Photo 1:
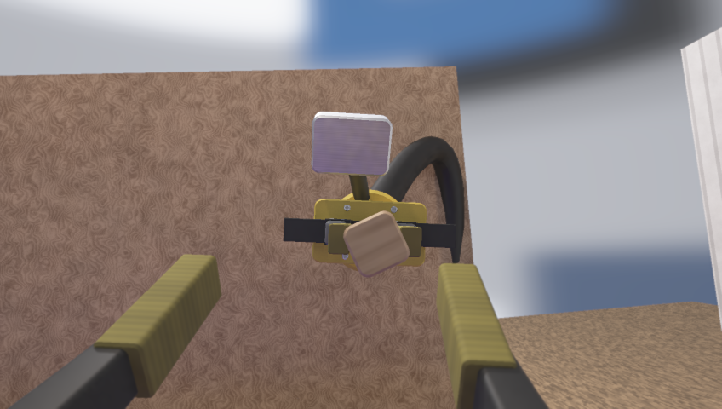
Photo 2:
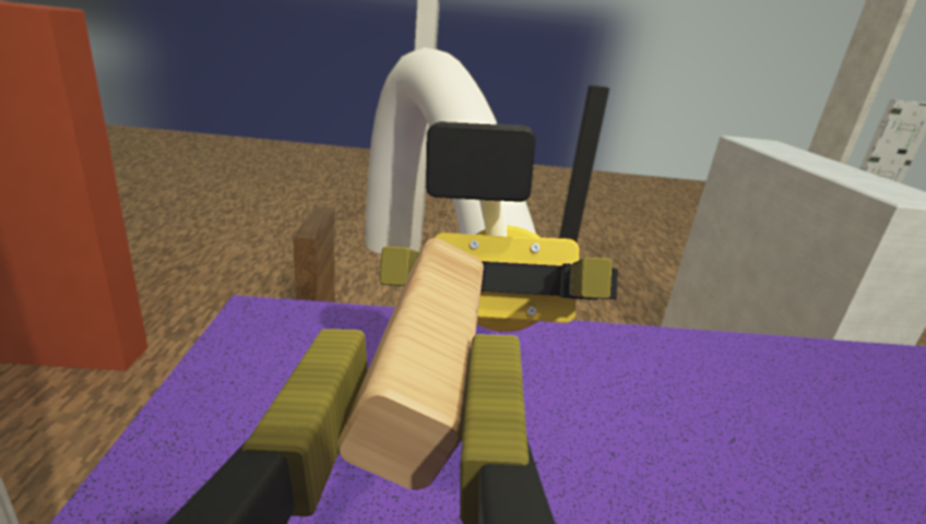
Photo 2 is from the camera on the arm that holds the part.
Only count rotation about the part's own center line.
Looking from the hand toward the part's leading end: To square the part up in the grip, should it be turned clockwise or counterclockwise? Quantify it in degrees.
27.2° counterclockwise

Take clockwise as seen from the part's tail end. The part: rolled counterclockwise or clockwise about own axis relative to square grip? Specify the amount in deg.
27.2° clockwise

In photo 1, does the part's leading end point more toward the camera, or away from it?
Toward
